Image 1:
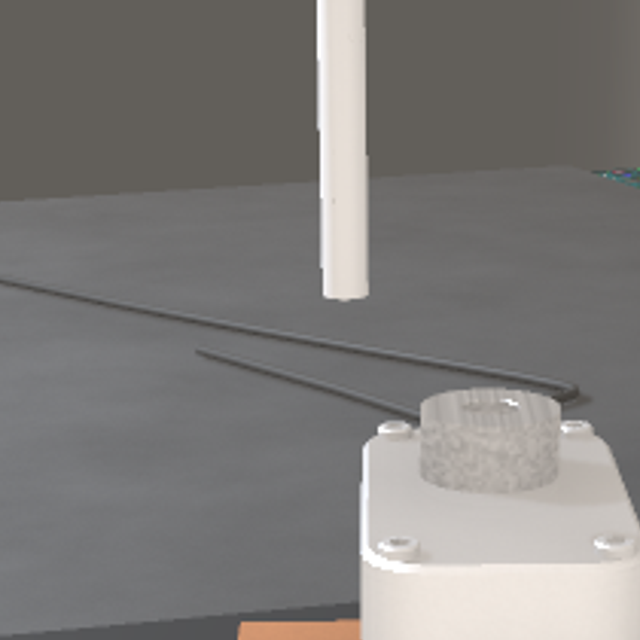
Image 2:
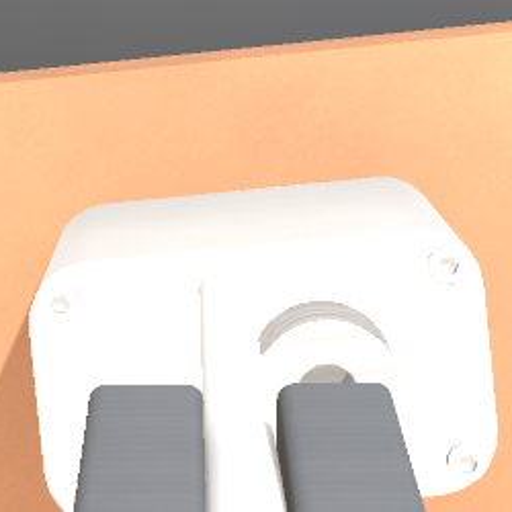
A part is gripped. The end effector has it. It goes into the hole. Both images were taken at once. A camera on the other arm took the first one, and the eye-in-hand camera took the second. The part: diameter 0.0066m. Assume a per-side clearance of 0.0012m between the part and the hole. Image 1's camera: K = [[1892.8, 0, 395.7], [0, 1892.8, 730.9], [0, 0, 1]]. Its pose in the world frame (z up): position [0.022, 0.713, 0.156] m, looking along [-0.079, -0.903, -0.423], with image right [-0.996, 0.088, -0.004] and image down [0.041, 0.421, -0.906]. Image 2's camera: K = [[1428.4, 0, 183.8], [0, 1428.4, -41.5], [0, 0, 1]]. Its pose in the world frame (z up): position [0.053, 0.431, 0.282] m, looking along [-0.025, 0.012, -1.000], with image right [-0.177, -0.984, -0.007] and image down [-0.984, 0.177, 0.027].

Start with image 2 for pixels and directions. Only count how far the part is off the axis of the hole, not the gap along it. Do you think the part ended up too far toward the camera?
Yes
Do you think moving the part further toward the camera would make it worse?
Yes
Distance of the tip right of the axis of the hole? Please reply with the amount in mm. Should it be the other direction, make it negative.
-11
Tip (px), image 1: (345, 294)
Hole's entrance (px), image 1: (490, 406)
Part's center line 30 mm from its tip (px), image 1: (341, 78)
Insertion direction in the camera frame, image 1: [0.00, 0.91, 0.42]
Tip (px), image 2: (224, 289)
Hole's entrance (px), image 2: (327, 395)
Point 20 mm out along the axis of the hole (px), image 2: (342, 446)
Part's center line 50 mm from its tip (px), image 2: (237, 423)
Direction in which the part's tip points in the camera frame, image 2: [0.00, -0.02, 1.00]
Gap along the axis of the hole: 21 mm
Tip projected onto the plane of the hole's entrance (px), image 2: (221, 253)
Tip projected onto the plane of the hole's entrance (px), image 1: (347, 431)
